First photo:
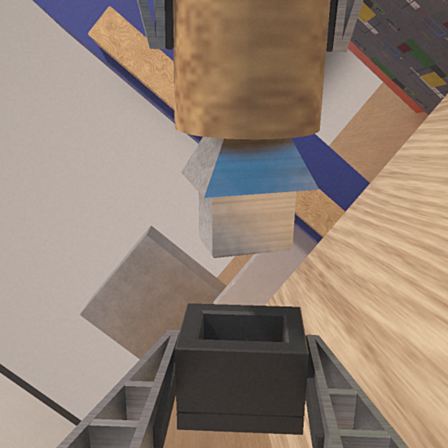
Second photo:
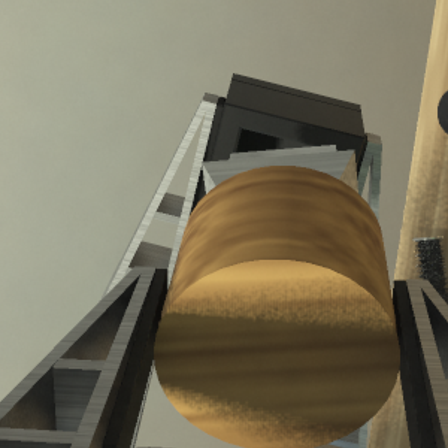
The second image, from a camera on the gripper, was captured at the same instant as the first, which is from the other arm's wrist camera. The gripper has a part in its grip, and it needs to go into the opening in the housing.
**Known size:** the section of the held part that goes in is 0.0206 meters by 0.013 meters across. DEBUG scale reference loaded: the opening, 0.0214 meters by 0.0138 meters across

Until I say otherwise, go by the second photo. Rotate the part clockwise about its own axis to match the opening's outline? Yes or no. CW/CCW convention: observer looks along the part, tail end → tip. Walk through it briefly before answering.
Across its tip, its midline runs from (237, 181) to (336, 173)
Matched to the opening, that would run from (238, 166) to (334, 189)
So it's rolled about 20° counterclockwise
Answer: Yes
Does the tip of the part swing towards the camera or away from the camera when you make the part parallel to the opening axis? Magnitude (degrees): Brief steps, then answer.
If it were straight, the part would be seen about 22° from end-on
It's seen about 24° from end-on
Its tail end leans 24 - 22 = 2° away from the camera, so its tip points towards the camera
Answer: Away, 2°
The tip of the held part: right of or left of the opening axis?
Right
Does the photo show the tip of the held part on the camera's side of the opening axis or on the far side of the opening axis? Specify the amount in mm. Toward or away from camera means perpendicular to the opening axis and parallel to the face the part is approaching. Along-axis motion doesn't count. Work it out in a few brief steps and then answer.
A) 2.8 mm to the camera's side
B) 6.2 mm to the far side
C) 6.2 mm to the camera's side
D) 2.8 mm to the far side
The second photo: tip at (286, 177), opening at (281, 169)
The first photo: tip at (244, 245), opening at (242, 325)
Let g be the gap along the axis, d the offset away from the second photo's camera, and s the offset to the right in the second photo
s ≈ 1.1 mm
In the second photo it looks 1.5 mm out along the axis: 0.37 g + 0.93 d - 0.01 s = 1.5
In the first photo it looks 20.1 mm out along the axis: 0.87 g - 0.48 d + 0.08 s = 20.1
Solving: g = 19.6 mm, d = -6.2 mm
Answer: C
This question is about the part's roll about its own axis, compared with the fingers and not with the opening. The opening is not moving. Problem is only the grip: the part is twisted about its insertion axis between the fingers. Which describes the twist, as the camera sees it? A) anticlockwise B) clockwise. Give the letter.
A
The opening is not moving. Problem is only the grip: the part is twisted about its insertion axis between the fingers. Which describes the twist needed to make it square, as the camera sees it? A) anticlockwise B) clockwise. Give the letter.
B
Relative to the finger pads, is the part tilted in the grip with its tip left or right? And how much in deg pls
0°
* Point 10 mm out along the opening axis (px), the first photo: (243, 289)
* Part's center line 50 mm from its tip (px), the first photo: (250, 33)
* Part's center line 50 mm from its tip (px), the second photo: (278, 315)
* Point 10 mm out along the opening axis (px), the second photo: (280, 187)
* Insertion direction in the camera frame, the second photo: [0.07, -0.29, 0.95]
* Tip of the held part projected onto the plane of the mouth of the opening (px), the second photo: (288, 143)
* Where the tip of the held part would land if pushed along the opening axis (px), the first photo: (243, 313)
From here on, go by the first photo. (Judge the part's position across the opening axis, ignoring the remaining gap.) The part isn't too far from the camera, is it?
Yes, it is.
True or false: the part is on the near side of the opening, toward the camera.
False
